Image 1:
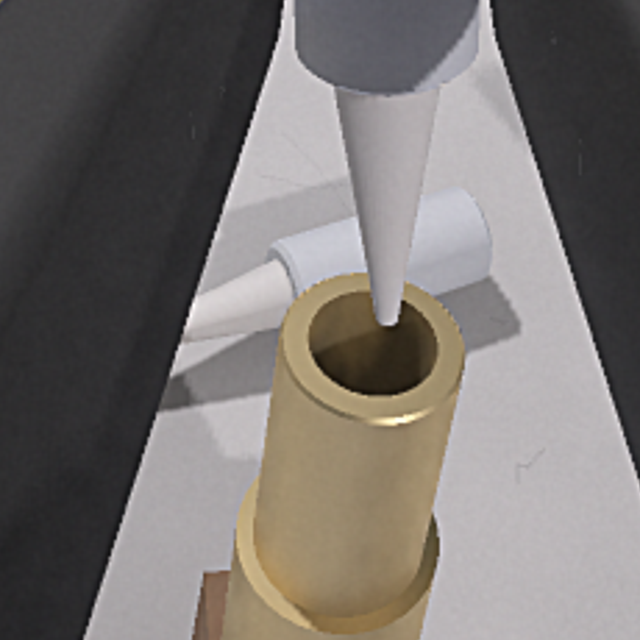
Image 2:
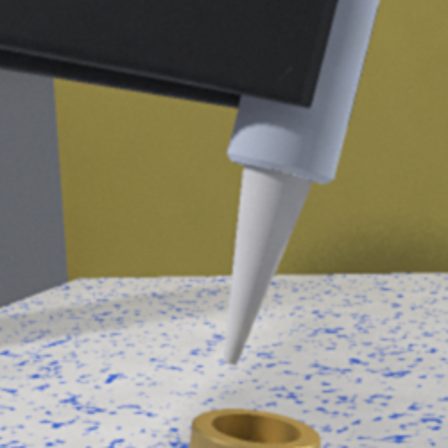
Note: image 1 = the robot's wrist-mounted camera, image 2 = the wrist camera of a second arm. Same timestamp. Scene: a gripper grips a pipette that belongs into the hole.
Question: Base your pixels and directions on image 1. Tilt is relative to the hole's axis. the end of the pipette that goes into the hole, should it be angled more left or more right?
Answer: left

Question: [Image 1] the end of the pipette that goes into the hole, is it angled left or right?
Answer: right

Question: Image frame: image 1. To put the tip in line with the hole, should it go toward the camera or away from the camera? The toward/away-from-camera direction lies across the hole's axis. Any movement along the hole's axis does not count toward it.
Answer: away

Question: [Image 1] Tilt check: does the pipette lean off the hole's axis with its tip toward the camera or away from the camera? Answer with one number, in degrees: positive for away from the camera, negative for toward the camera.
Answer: -5

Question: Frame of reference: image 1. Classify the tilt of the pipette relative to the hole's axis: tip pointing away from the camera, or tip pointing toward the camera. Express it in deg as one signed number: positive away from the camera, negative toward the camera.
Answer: -5

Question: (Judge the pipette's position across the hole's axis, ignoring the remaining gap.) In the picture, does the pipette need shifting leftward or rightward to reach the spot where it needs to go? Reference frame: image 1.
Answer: It needs shifting leftward.

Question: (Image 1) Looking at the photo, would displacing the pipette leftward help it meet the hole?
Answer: Yes
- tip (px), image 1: [387, 317]
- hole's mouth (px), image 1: [373, 341]
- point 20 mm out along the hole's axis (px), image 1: [397, 206]
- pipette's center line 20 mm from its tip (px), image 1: [387, 156]
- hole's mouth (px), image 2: [256, 428]
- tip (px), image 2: [230, 363]
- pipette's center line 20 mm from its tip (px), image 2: [260, 244]
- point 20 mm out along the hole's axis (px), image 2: [269, 307]
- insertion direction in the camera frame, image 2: [-0.09, 0.99, 0.11]
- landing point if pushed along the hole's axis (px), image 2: [224, 421]
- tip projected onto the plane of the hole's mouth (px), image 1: [374, 382]
